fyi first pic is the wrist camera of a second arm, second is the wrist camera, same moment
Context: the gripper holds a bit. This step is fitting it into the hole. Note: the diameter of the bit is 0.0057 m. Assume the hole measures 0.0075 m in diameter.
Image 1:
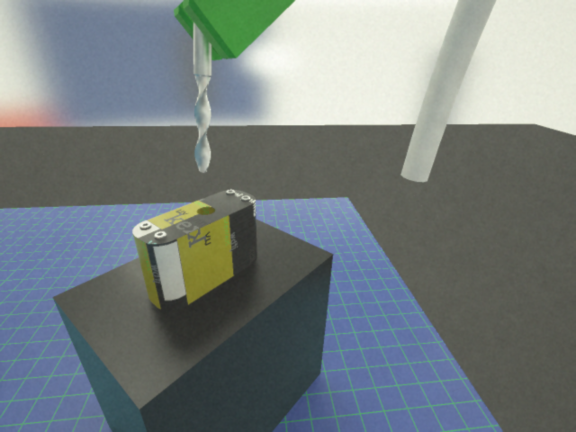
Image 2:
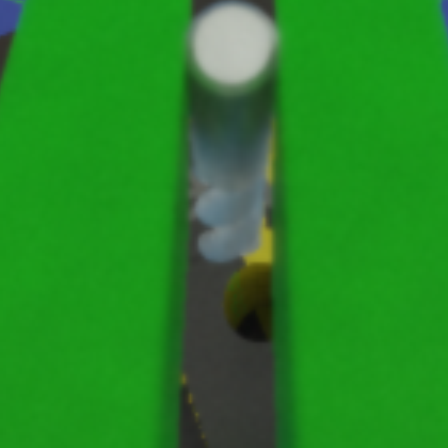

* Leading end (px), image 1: [202, 170]
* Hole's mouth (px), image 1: [206, 210]
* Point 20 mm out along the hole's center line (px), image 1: [200, 163]
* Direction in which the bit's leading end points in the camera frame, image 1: [-0.10, 0.93, 0.36]
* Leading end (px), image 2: [229, 242]
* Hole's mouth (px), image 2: [260, 301]
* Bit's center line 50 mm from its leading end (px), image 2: [231, 88]
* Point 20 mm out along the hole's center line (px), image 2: [248, 234]
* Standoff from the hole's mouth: 18 mm
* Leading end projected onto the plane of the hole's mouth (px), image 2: [241, 302]
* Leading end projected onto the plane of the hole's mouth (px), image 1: [207, 212]
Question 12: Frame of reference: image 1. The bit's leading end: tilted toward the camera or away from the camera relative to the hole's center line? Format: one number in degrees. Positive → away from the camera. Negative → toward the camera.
-6
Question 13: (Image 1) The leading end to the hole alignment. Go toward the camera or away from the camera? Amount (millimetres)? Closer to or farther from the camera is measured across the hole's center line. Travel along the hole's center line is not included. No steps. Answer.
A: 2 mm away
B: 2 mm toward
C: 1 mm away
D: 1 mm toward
A
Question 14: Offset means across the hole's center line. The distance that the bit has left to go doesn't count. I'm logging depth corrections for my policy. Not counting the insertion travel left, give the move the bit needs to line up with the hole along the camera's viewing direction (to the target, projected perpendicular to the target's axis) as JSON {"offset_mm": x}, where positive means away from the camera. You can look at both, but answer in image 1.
{"offset_mm": 2}
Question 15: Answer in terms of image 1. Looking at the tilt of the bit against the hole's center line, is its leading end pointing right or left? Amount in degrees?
Left, 6°
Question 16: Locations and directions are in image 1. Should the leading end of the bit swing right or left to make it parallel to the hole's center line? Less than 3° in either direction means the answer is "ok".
Right
